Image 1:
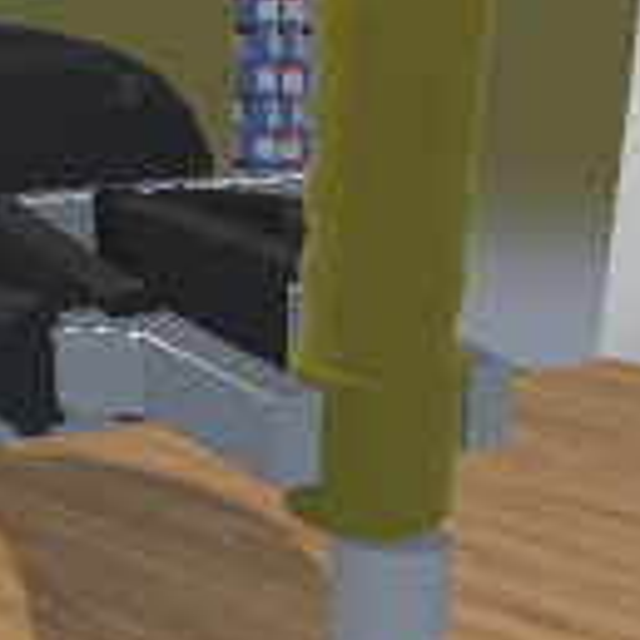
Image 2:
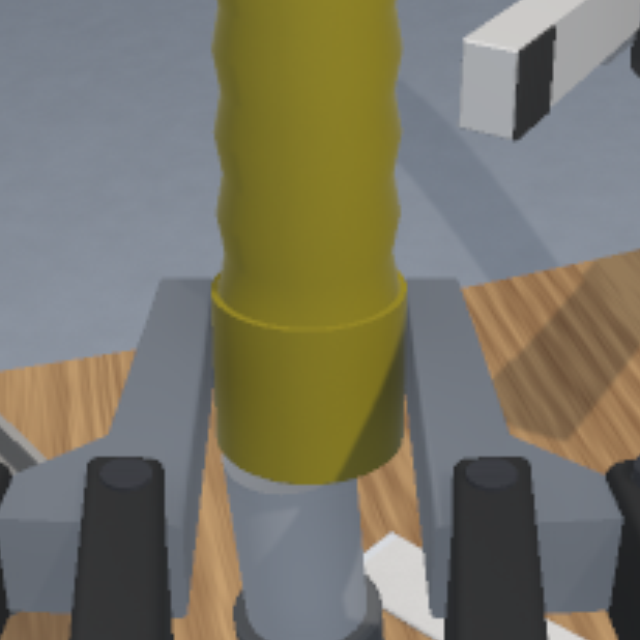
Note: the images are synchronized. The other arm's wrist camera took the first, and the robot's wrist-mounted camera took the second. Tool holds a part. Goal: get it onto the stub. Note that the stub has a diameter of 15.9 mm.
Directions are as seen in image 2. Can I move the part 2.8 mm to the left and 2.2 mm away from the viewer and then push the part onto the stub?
No. Swing the part's top 5 degrees to the left and 8 degrees toward the viewer, pivoting on its lower end. Then make that move, and slide it straight on.
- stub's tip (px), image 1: [392, 536]
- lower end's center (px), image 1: [366, 505]
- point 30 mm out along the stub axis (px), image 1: [407, 294]
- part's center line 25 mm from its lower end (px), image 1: [380, 310]
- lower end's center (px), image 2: [309, 435]
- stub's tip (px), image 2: [287, 450]
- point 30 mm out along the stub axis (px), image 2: [263, 241]
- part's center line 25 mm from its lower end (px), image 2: [308, 242]
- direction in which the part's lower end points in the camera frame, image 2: [0.01, 0.97, 0.23]
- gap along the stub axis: 3.9 mm
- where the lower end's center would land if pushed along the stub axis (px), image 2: [312, 459]
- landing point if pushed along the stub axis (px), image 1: [365, 534]
